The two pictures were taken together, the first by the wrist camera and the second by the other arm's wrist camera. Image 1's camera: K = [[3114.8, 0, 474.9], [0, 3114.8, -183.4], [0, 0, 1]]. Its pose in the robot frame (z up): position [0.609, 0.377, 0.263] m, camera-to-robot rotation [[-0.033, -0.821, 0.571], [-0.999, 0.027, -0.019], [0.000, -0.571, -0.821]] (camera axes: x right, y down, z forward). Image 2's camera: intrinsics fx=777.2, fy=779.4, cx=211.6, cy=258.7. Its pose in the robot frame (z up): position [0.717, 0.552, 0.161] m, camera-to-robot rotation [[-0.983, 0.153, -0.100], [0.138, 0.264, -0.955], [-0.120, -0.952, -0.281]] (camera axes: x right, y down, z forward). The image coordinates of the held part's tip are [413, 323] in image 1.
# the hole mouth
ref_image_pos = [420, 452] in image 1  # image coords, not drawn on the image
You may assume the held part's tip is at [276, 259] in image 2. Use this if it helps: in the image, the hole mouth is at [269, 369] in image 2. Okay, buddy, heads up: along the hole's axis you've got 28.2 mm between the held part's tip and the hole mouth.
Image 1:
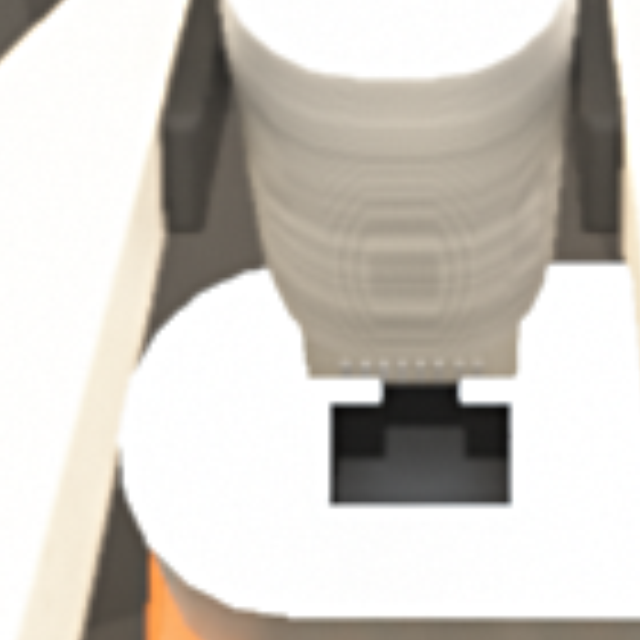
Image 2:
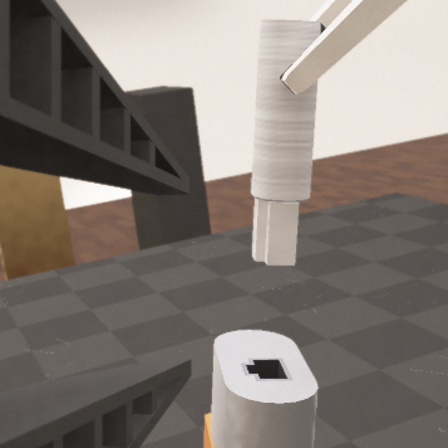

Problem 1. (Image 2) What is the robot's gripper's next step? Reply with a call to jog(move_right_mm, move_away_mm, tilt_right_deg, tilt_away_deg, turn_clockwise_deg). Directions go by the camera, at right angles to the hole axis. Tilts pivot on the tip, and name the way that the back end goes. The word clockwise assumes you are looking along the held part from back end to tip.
jog(0.0, 0.0, 0, 0, 0)
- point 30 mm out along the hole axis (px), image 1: [412, 313]
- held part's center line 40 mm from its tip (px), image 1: [401, 55]
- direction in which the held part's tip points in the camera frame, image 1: [-0.01, 0.44, 0.90]
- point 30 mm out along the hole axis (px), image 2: [276, 251]
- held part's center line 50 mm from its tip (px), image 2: [289, 40]
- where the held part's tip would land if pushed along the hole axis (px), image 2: [269, 369]
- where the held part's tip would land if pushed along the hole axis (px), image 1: [421, 452]
